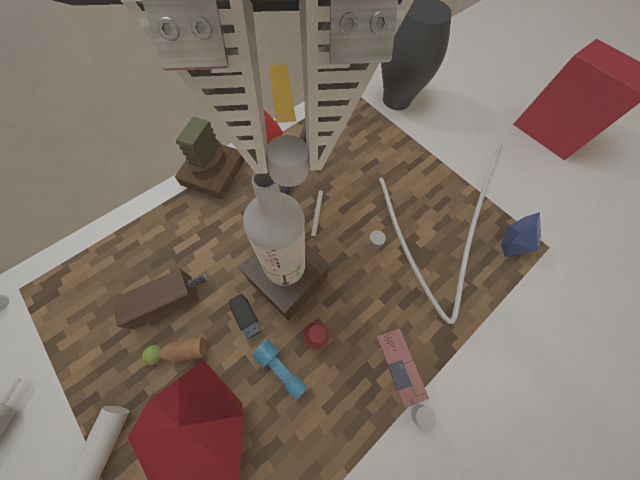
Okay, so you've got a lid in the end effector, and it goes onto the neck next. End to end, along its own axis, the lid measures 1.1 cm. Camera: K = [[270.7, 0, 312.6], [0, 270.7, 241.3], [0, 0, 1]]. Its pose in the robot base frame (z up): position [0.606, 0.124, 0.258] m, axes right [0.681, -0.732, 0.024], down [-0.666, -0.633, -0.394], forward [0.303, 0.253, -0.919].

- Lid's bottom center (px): (288, 170)
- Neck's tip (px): (264, 178)
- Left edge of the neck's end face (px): (251, 180)
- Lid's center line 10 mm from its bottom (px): (287, 153)
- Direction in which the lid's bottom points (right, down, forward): [-0.04, 0.42, 0.91]
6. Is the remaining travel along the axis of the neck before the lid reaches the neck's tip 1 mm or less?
No
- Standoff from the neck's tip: 3.3 mm
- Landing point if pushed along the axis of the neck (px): (289, 175)
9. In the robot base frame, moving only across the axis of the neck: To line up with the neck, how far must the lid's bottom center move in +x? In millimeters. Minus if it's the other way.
-8.1
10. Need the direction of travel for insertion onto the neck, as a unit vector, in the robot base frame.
[0.00, 0.00, -1.00]
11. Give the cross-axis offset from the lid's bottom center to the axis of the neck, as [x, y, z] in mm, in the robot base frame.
[-8.1, 6.5, 0.0]
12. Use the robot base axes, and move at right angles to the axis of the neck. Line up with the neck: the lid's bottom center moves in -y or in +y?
+y
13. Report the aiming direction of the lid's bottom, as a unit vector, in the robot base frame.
[-0.04, -0.01, -1.00]
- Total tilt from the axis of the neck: 2°
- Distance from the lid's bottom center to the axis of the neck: 10.4 mm
